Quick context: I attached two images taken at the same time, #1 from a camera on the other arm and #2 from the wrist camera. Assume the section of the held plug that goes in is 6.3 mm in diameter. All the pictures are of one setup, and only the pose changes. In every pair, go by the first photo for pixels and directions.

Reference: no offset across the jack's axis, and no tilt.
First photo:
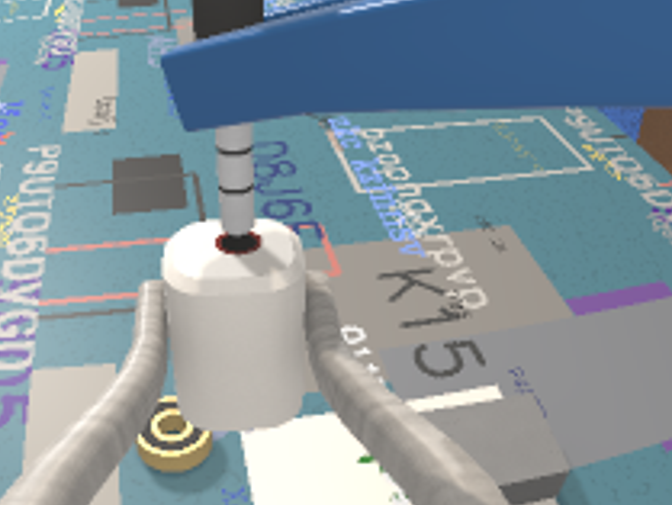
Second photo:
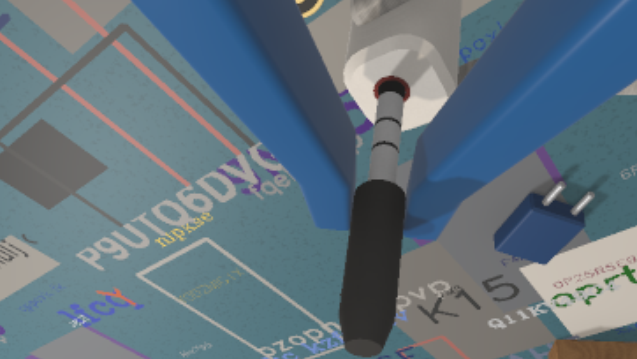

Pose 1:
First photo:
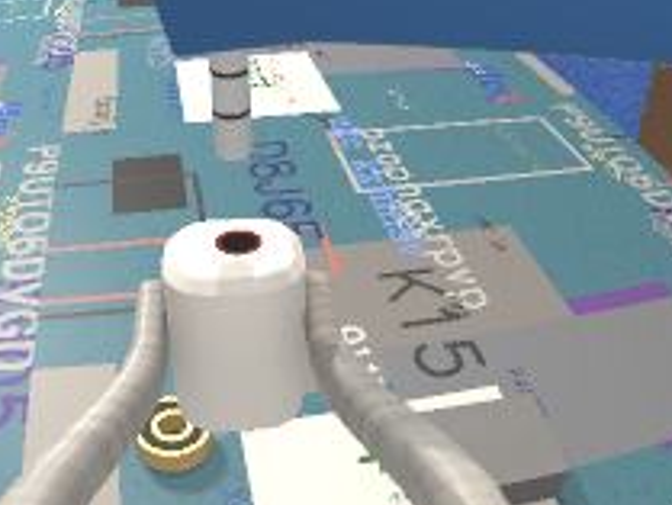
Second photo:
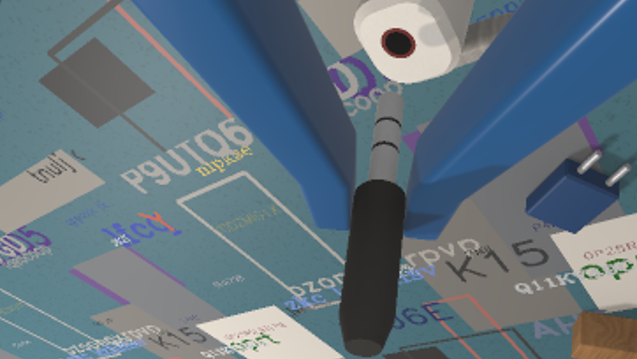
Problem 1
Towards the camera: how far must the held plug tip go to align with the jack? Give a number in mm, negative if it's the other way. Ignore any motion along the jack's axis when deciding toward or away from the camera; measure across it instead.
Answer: -2.6
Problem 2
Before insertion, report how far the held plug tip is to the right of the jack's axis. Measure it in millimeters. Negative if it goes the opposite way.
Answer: -0.1
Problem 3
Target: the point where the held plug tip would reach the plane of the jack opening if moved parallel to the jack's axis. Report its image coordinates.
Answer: [238, 249]

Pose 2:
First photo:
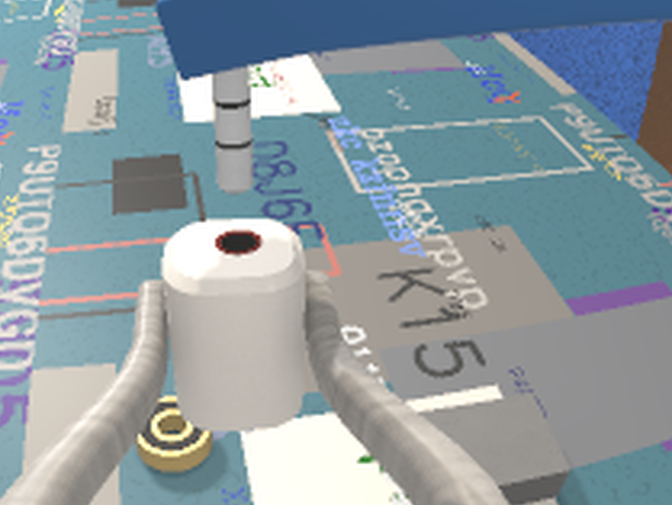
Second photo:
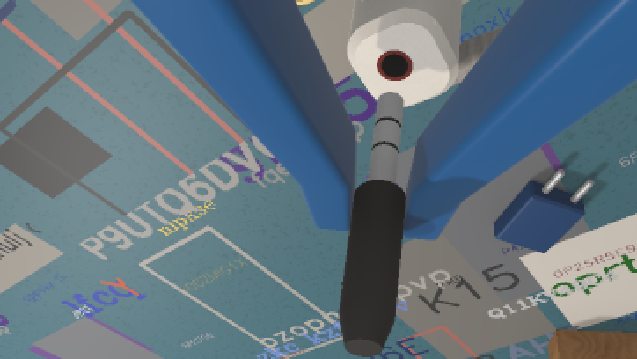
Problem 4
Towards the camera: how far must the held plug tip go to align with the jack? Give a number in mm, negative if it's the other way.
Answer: 0.1
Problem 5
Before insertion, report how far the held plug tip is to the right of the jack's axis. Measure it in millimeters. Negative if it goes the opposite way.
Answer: -0.1
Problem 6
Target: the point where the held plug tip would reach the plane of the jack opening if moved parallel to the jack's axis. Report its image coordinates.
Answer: [238, 241]

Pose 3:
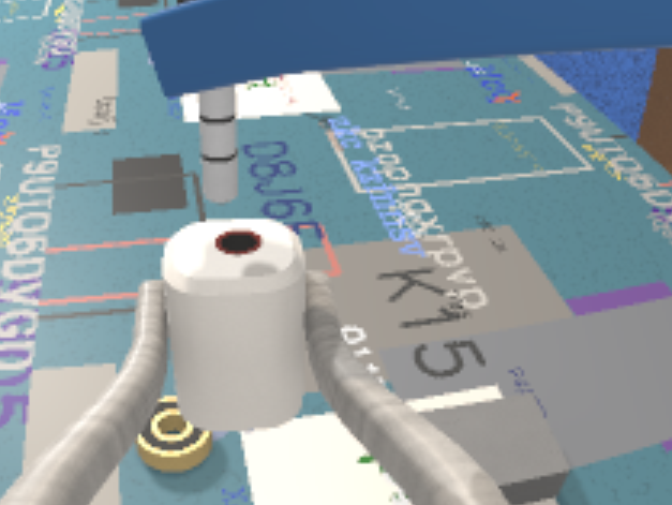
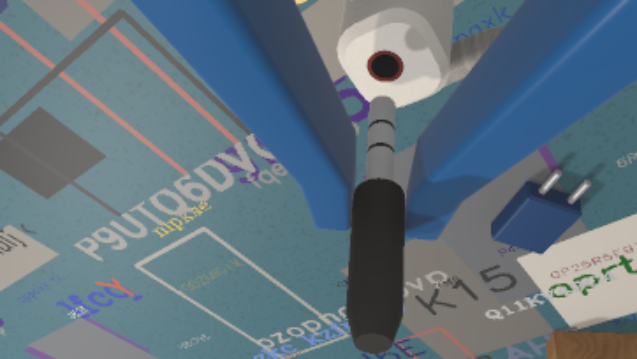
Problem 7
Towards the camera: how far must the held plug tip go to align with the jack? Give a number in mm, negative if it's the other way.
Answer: 1.4
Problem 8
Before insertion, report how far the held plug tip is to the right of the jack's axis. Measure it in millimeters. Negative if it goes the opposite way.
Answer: -2.9
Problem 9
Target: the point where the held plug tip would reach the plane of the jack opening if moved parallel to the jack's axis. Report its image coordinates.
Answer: [223, 238]

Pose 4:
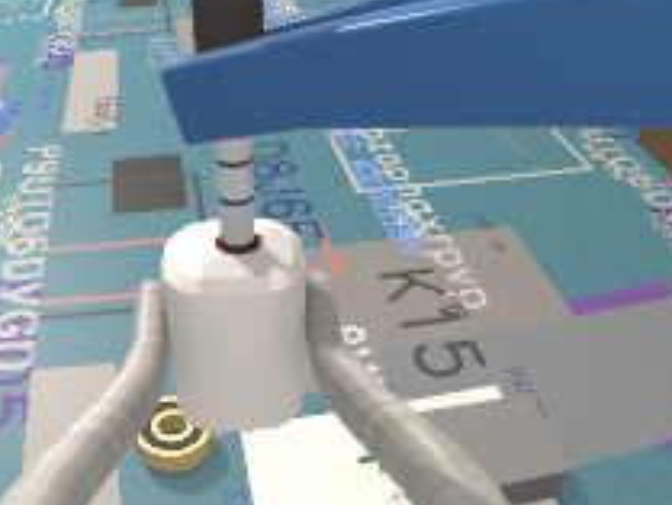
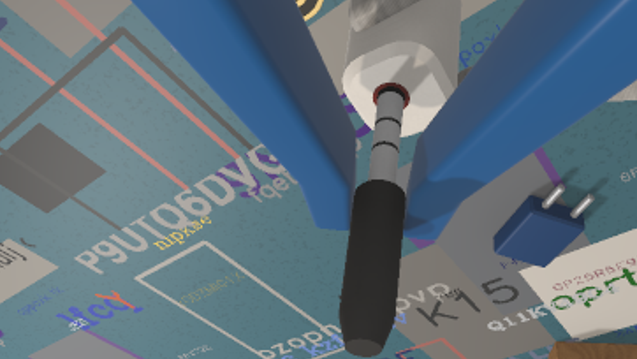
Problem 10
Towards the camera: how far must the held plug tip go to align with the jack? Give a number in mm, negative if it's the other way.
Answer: 0.1
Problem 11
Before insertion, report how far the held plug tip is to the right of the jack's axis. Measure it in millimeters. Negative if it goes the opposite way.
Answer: -0.1
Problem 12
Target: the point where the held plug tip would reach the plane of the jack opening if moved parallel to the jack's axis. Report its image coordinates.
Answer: [238, 241]
